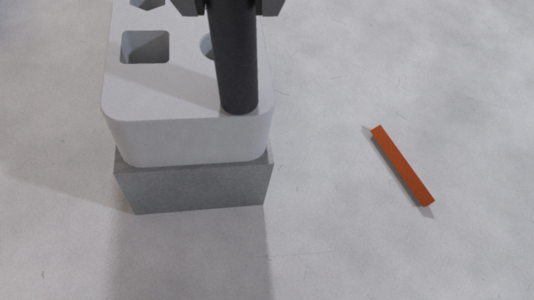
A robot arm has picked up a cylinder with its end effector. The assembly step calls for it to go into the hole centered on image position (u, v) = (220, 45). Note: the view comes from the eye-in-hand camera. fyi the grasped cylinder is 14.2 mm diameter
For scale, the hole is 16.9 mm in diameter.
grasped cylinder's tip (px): (239, 101)
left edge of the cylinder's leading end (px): (220, 101)
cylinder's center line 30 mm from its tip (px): (233, 31)
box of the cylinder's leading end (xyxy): [220, 87, 258, 115]
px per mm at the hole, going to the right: 2.4
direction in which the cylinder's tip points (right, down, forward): [0.00, 0.59, 0.81]
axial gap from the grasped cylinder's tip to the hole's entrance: 1 mm
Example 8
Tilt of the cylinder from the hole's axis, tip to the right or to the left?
right
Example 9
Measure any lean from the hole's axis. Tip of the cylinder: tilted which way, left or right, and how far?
6° to the right
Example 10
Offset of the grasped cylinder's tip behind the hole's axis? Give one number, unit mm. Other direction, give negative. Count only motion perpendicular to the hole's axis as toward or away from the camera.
-29
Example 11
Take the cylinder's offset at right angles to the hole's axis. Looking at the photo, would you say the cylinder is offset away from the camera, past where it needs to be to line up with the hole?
No
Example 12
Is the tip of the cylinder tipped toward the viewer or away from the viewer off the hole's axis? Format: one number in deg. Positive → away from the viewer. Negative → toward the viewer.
-5
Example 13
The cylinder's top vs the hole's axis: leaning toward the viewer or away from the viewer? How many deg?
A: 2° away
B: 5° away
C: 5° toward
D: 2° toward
B
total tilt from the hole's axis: 8°
